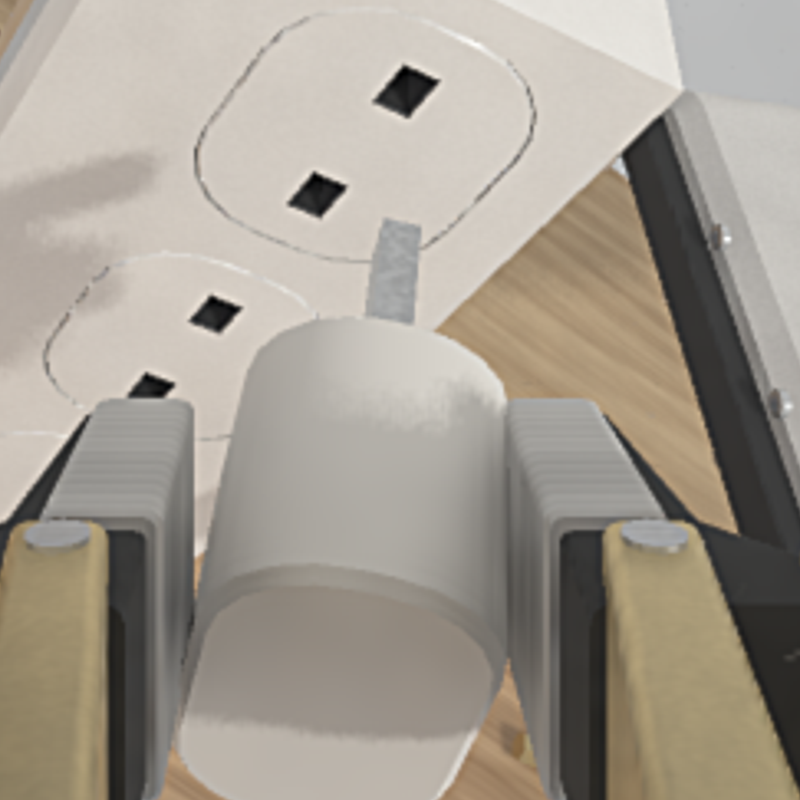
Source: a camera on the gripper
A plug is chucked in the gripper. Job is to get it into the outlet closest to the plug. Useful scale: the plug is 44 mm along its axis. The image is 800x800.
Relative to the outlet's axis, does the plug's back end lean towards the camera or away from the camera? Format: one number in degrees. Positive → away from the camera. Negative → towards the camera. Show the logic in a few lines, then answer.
If it were straight, the plug would be seen about 53° from end-on
It's seen about 48° from end-on
Its back end leans 53 - 48 = 5° towards the camera, so its tip points away from the camera
Answer: -5

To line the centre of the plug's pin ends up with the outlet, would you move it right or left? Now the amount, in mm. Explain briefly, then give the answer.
Tip at (374,309), outlet at (360,145)
Gap along the axis ≈ 25.3 mm
Pushed straight in, it lands at (382,140)
Its miss has a component of 21.9 px right
Scale that way ≈ 8.09 px/mm
Offset = 21.9 / 8.09 = 2.7 mm
Answer: left, 2.7 mm

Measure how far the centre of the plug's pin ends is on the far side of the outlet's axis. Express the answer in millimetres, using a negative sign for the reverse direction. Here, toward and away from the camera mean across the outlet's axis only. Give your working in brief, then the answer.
Tip at (374,309), outlet at (360,145)
Gap along the axis ≈ 25.3 mm
Pushed straight in, it lands at (382,140)
Its miss has a component of 6.3 px towards the camera
Scale that way ≈ 5.64 px/mm
Offset = 6.3 / 5.64 = 1.1 mm
Answer: -1.1

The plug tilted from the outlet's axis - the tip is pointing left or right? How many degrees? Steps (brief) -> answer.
Tip at (374,309)
30 mm back along its center line: (345,559)
If it were straight, that would be at (361,576)
The difference has a component of 17.5 px left
At about 10.93 px/mm, that's 17.5 / 10.93 = 1.6 mm
Its back end leans asin(1.6 / 30) = 3° that way, so its tip points right
Answer: right, 3°

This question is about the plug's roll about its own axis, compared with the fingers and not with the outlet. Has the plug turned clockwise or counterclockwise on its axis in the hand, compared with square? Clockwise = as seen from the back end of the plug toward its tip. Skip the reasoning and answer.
clockwise

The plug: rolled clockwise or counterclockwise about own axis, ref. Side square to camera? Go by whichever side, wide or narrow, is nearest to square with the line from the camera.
clockwise

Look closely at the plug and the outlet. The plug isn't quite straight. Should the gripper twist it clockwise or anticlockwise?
clockwise
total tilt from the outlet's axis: 6°
